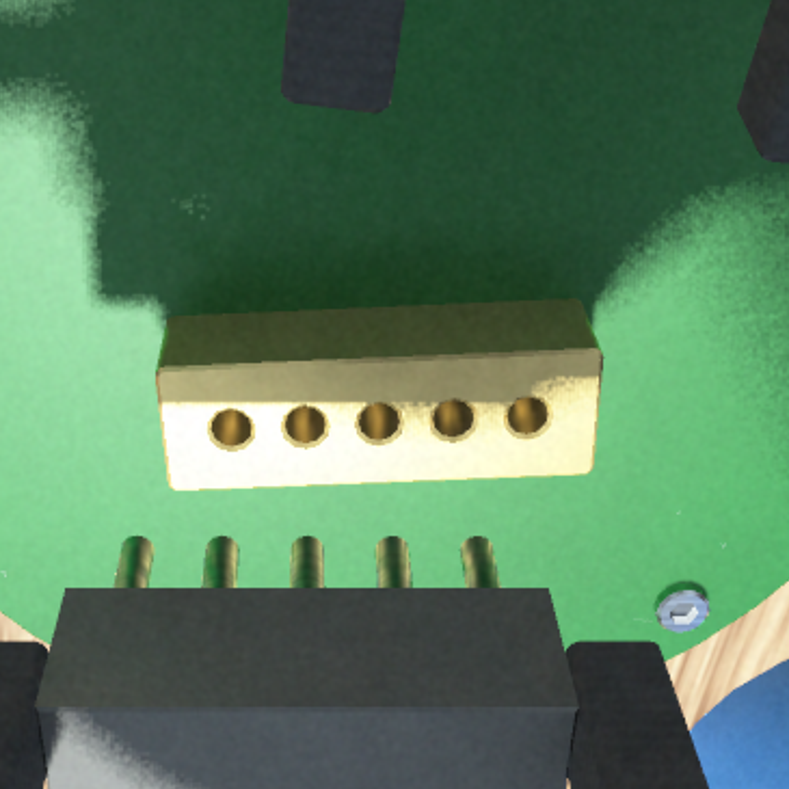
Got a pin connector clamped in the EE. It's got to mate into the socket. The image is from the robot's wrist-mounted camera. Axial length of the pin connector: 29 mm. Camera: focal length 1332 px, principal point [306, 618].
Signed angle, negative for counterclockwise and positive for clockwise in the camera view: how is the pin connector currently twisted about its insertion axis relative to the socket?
3°
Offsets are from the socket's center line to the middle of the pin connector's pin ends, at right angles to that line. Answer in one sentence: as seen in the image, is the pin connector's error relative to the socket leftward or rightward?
Its error is leftward.
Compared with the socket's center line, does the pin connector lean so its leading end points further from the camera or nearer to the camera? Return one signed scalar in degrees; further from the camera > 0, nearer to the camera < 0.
0
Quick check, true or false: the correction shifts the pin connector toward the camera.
True
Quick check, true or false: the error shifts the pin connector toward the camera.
False
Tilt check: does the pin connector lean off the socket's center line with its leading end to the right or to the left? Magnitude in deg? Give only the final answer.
0°
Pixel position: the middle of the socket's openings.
[379, 424]
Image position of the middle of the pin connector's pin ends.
[307, 549]
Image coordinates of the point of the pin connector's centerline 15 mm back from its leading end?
[307, 646]
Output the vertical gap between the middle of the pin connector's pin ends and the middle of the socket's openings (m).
0.0228 m
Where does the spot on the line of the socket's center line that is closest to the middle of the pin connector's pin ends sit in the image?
[389, 538]
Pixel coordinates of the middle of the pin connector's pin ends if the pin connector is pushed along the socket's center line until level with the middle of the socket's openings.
[307, 434]
